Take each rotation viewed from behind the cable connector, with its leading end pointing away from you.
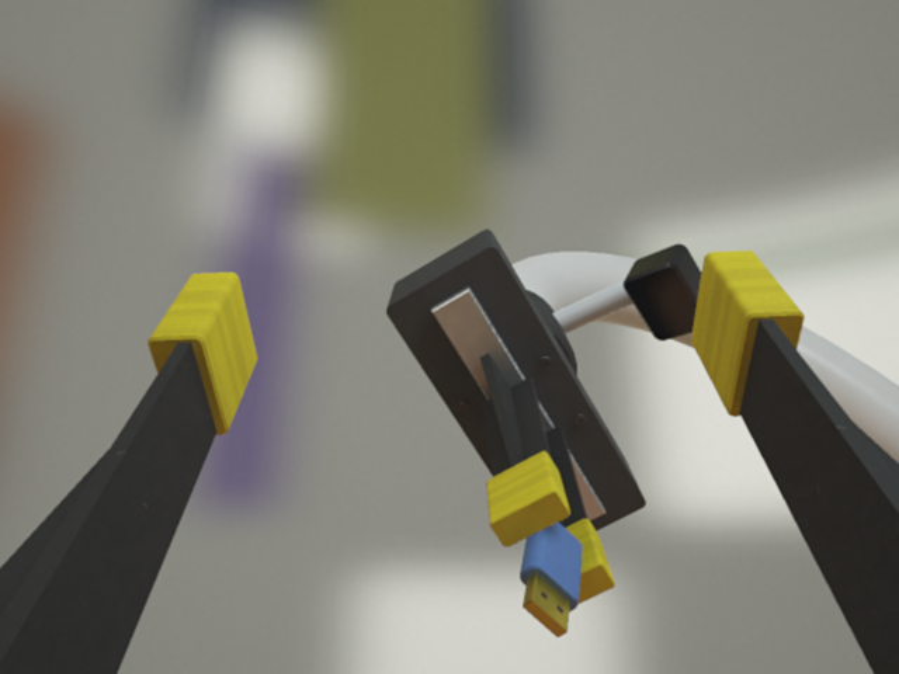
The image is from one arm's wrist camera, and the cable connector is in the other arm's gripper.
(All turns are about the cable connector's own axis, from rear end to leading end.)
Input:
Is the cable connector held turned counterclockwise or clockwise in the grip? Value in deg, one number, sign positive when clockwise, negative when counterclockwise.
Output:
16
